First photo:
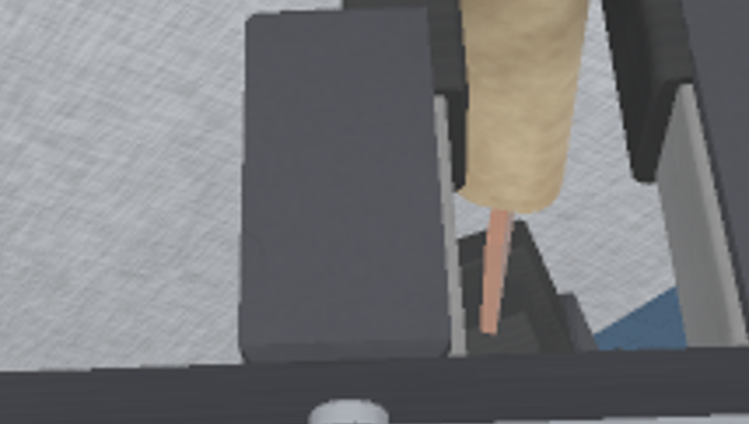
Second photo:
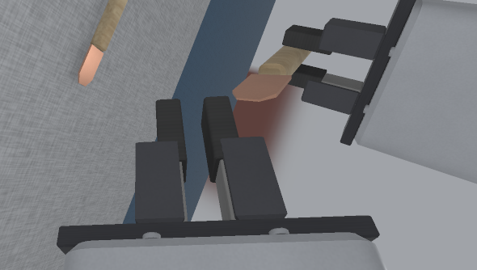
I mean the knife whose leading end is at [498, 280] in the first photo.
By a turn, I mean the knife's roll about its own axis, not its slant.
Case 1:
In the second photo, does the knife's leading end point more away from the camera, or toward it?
toward
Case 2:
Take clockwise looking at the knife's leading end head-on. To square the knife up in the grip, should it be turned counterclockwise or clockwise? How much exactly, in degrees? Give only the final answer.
clockwise, 14 degrees
